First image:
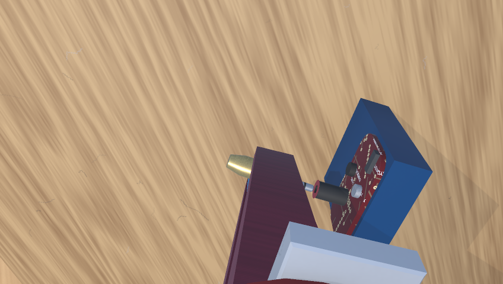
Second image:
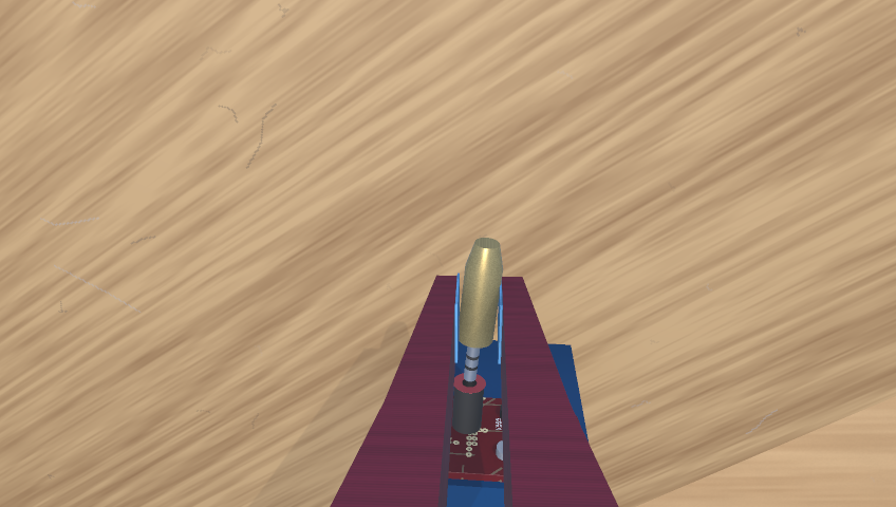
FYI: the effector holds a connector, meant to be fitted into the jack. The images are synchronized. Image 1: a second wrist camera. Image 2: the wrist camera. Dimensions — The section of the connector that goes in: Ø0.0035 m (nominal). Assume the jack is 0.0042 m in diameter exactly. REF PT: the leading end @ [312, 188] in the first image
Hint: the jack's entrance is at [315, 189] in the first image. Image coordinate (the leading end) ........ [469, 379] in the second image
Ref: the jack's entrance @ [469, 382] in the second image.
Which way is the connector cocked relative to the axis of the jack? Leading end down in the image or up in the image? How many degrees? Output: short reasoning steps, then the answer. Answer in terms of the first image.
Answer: Leading end at [312, 188]
30 mm back along its center line: [254, 169]
If it were straight, that would be at [253, 171]
The difference has a component of 2.8 px up in the image
At about 2.11 px/mm, that's 2.8 / 2.11 = 1.3 mm
Its back end leans asin(1.3 / 30) = 2° that way, so its leading end points down in the image
Answer: 2° down
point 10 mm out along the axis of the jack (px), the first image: [296, 183]
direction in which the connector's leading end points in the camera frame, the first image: [0.94, 0.32, 0.12]
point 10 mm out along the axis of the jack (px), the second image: [471, 353]
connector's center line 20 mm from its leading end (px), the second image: [477, 319]
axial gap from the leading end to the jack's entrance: 1.6 mm
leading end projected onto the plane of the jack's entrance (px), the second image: [469, 383]
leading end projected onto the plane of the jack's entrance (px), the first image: [316, 189]
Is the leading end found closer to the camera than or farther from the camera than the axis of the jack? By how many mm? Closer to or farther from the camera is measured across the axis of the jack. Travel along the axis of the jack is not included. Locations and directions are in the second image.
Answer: 0.5 mm closer
